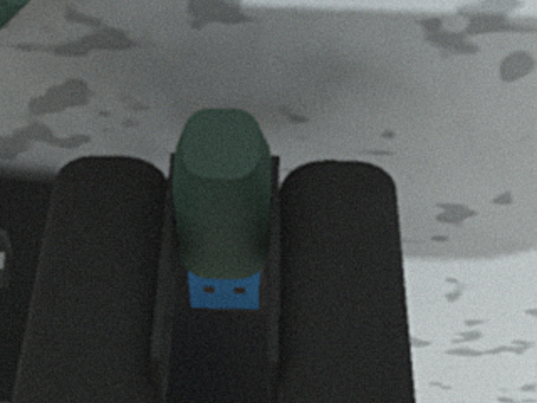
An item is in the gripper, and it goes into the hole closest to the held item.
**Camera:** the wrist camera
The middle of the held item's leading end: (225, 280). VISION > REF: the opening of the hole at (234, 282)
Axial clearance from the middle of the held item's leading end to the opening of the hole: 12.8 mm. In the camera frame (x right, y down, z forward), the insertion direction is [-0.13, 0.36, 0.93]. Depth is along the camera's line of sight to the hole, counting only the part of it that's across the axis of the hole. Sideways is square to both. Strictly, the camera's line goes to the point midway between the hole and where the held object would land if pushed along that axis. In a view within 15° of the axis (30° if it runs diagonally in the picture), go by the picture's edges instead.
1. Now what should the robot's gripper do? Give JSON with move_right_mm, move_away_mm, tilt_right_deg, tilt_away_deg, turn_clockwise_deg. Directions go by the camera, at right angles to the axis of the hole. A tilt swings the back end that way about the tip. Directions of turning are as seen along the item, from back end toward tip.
{"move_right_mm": 1.1, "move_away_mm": 4.8, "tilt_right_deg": 10, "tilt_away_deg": -2, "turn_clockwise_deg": 1}
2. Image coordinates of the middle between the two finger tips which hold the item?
(225, 187)
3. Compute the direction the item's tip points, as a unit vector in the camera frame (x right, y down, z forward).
[0.02, 0.45, 0.89]
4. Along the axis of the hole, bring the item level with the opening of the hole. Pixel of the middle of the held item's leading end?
(211, 311)
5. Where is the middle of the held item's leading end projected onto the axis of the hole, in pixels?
(249, 250)
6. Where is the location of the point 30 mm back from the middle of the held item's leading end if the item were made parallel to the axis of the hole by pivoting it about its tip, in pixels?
(268, 188)
